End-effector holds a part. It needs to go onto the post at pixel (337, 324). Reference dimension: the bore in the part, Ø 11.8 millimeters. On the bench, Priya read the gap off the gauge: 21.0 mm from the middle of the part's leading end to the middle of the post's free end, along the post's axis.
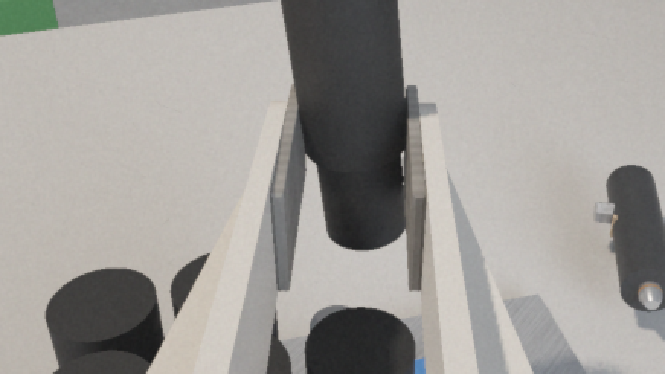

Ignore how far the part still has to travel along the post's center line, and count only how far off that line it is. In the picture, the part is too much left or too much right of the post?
Too much right
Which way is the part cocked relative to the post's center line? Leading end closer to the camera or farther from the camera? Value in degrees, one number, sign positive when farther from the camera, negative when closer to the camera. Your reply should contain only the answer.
1
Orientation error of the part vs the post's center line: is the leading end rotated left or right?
right
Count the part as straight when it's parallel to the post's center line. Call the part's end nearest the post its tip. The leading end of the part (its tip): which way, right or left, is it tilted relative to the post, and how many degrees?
Right, 6°
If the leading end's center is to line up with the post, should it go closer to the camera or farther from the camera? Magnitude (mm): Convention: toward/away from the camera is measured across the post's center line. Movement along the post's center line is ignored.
closer, 5 mm
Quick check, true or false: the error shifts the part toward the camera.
False
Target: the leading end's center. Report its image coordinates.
x=366, y=224
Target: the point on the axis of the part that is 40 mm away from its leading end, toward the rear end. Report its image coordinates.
x=344, y=37
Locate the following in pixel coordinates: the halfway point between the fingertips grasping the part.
x=354, y=128
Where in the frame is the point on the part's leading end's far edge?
x=365, y=199
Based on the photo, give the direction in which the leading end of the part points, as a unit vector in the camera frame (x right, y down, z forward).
[0.07, 0.84, 0.54]
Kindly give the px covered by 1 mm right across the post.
5.0
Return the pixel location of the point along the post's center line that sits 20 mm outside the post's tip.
x=335, y=246
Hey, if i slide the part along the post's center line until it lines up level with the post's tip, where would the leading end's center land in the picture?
x=366, y=305
